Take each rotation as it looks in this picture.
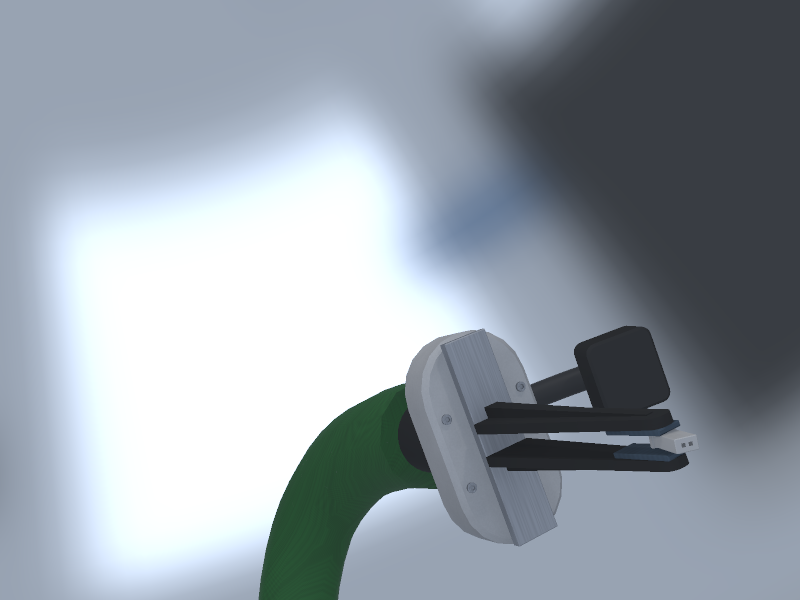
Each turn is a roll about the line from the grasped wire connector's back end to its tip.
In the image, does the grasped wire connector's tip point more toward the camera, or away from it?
Toward

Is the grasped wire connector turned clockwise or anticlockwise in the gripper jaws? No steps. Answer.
Clockwise
